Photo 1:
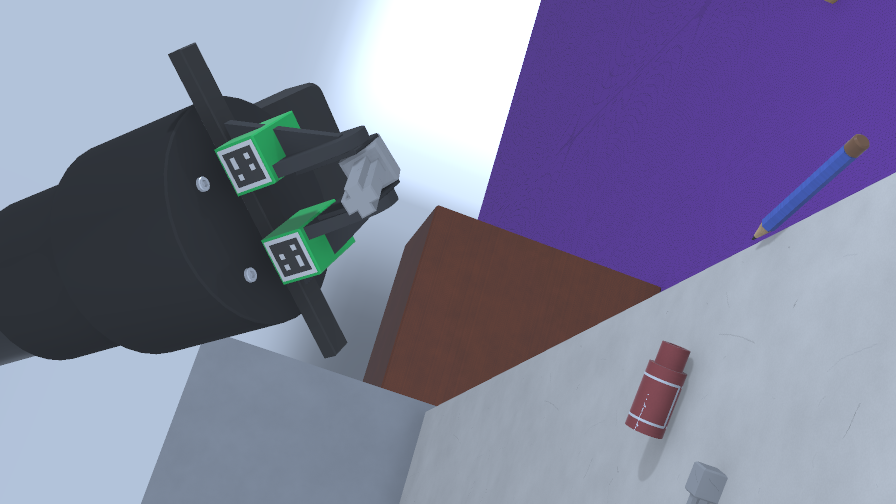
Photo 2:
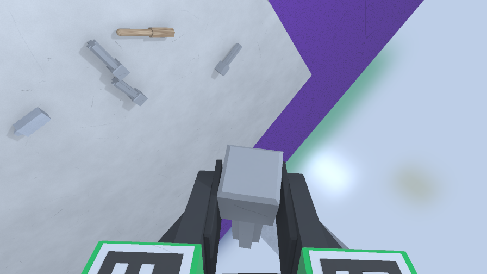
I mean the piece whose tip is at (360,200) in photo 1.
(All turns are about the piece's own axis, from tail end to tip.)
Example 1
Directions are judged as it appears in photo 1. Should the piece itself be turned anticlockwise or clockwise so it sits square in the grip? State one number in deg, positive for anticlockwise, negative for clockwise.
-6

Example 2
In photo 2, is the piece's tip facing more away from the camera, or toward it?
Away

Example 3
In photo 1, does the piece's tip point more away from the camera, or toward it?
Toward

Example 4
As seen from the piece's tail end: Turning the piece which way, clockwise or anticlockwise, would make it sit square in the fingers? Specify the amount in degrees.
6 deg anticlockwise

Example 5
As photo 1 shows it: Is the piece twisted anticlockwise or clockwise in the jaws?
Anticlockwise
